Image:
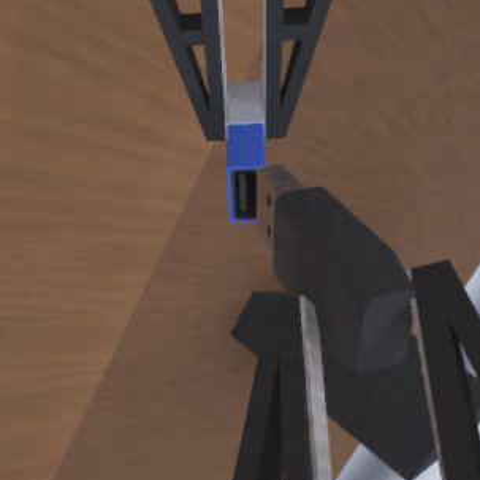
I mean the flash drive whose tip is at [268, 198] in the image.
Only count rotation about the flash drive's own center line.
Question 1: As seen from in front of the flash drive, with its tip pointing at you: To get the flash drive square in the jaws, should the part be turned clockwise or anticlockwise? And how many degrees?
clockwise, 30 degrees
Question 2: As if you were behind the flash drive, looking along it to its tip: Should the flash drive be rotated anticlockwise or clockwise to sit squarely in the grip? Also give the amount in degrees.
anticlockwise, 30 degrees
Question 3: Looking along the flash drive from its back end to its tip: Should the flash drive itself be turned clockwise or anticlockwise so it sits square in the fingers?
anticlockwise
